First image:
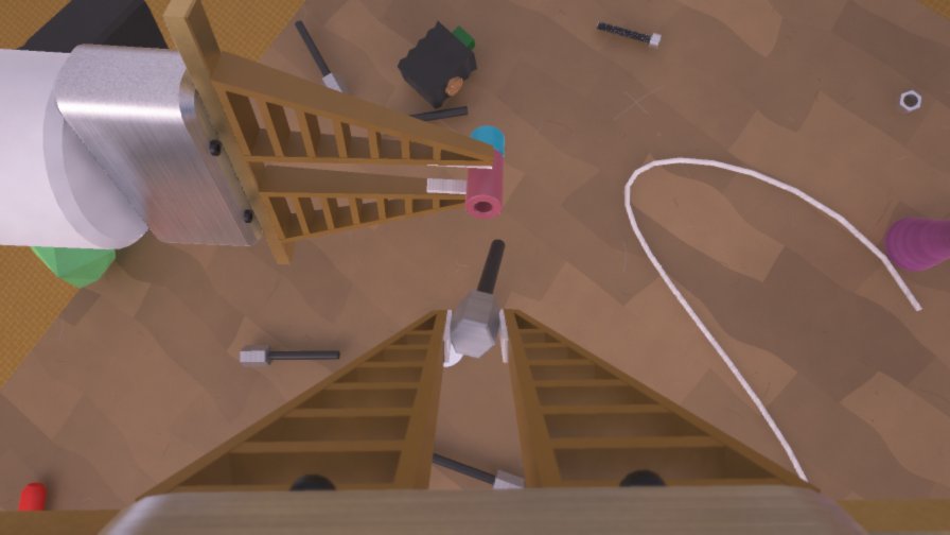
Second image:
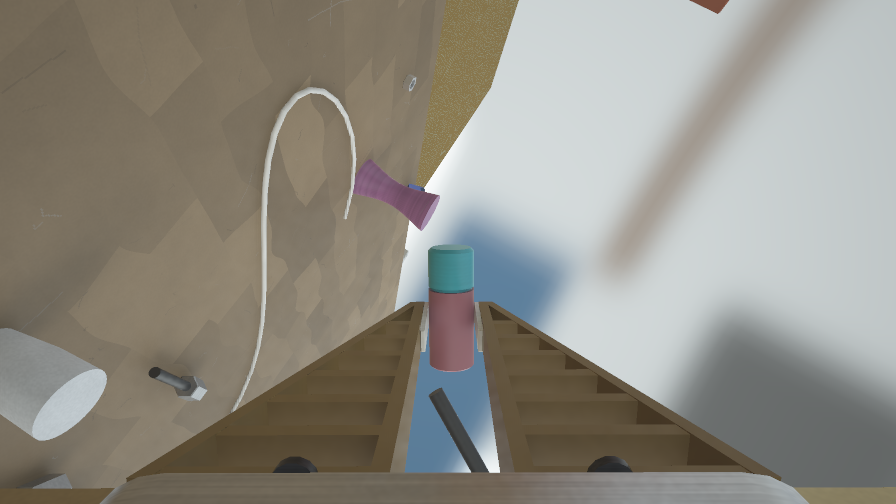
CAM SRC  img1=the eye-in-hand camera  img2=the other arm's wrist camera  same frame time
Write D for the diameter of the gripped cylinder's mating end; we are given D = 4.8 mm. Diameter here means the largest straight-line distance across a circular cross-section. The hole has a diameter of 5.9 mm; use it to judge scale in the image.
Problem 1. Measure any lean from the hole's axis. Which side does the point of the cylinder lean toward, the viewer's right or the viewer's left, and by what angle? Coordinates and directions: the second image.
The viewer's left, 29°
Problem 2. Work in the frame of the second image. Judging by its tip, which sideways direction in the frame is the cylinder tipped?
Left
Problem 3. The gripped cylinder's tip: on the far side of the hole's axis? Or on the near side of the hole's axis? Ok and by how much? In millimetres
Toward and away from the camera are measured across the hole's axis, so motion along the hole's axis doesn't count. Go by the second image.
6 mm to the far side
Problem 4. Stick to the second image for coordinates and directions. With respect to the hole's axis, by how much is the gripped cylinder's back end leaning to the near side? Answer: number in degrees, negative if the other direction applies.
11
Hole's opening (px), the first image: (483, 208)
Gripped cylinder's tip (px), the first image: (498, 245)
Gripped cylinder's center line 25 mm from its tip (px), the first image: (487, 281)
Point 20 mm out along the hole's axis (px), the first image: (480, 257)
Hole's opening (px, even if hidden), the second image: (451, 363)
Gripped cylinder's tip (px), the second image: (435, 392)
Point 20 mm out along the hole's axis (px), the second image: (452, 428)
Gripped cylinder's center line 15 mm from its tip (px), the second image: (459, 435)
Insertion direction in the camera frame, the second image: [-0.01, -0.99, -0.15]
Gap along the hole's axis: 11 mm
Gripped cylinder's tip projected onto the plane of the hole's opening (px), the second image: (434, 356)
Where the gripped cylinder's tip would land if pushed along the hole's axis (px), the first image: (499, 218)
